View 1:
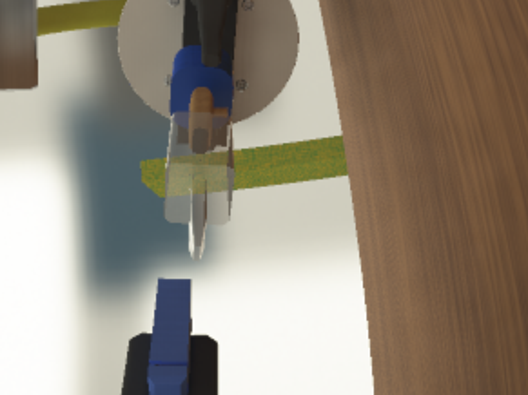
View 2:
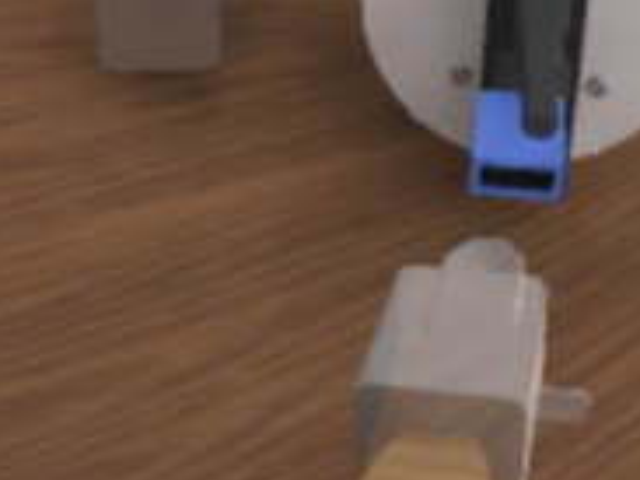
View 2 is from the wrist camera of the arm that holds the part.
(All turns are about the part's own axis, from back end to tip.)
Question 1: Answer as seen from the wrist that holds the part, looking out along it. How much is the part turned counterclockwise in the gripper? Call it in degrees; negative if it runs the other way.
0.0

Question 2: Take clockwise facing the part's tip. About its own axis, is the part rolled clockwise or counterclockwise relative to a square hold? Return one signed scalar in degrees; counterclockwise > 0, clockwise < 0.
0.0

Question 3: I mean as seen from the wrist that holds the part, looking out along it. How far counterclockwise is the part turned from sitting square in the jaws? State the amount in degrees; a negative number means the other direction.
0.0
